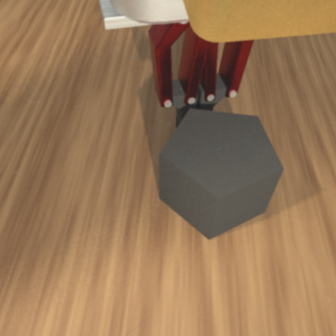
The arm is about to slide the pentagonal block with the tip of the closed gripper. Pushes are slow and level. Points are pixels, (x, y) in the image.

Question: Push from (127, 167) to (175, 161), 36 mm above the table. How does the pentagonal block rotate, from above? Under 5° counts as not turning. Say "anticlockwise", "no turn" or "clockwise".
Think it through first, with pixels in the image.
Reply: In the image, it goes mostly right.
The center of mass is at (216, 170). Projected to the push's height, it's at (219, 155).
The push's line passes through the center of mass.
Pushing right, through the center of mass, slides it with almost no turn.
Answer: no turn
